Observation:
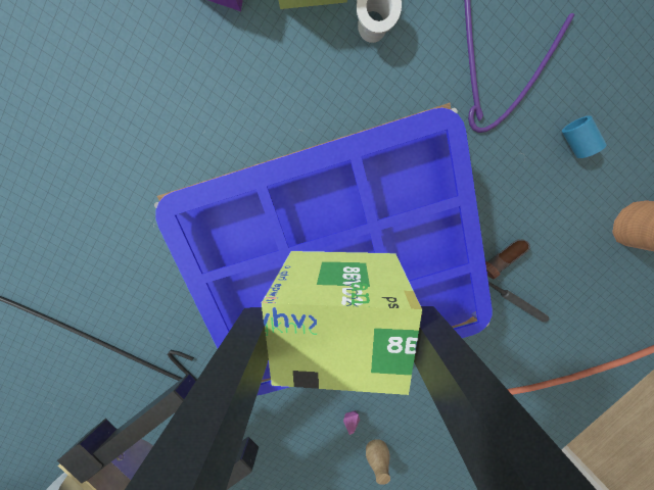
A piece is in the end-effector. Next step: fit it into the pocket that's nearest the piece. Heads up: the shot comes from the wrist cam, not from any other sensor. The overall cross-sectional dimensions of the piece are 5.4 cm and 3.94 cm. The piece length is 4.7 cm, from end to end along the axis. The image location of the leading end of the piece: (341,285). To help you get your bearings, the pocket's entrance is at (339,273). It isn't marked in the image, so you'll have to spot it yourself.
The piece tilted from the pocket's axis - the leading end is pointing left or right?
right
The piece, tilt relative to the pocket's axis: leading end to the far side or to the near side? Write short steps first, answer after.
If it were straight, the piece would be seen about 24° from end-on
It's seen about 30° from end-on
Its rear end leans 30 - 24 = 6° to the far side, so its leading end points to the near side
Answer: near side
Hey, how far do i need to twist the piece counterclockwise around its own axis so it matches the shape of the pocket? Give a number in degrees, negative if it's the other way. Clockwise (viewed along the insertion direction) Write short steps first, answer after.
Across its leading end, its midline runs from (293,283) to (392,287)
Matched to the pocket, that would run from (296,295) to (391,274)
So it's rolled about 17° clockwise
Answer: +17
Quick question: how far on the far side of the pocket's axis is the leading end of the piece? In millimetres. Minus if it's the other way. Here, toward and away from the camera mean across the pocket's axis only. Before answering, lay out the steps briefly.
Leading end at (341,285), pocket at (339,273)
Gap along the axis ≈ 52.3 mm
Pushed straight in, it lands at (335,257)
Its miss has a component of 15.9 px to the near side
Scale that way ≈ 1.24 px/mm
Offset = 15.9 / 1.24 = 12.8 mm
Answer: -12.8
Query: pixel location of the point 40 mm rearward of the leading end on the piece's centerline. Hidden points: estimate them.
(339,337)
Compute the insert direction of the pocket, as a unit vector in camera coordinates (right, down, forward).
[-0.04, -0.24, 0.97]
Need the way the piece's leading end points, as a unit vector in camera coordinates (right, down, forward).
[0.08, -0.36, 0.93]
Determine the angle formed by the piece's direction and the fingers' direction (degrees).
8 deg
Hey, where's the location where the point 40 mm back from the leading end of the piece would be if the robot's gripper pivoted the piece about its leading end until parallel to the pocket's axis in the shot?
(352,327)
